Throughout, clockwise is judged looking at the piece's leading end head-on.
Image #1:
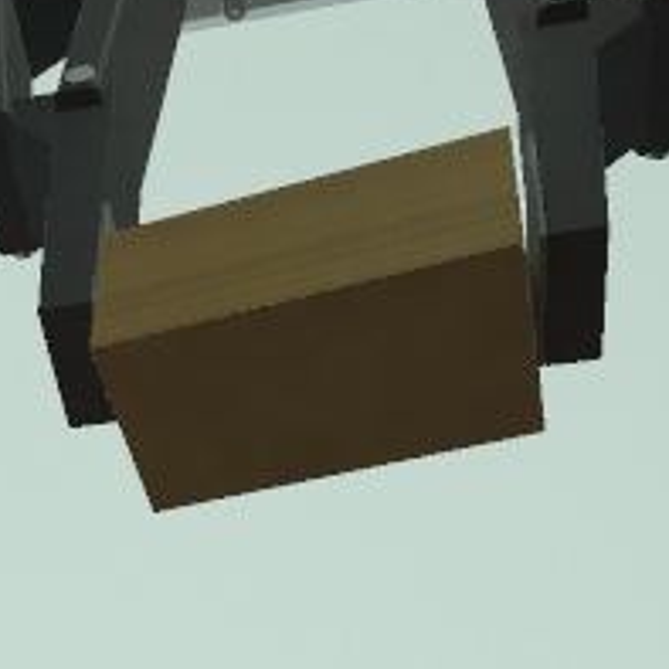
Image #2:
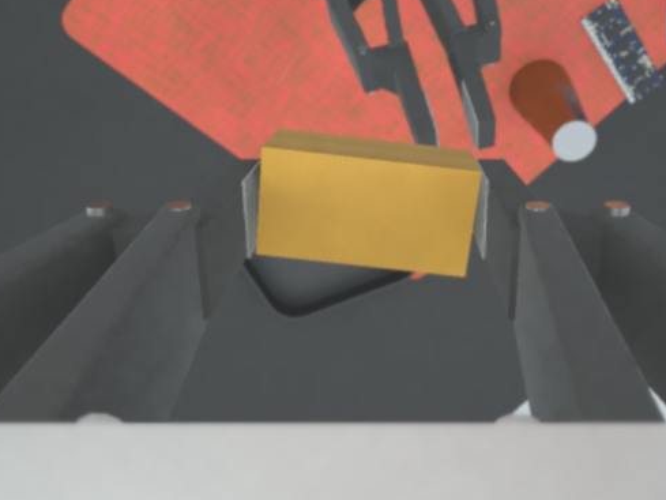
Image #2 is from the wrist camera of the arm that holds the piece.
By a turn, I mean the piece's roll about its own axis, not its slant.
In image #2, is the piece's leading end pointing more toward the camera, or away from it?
away

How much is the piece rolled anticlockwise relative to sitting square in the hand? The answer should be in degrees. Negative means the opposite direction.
7
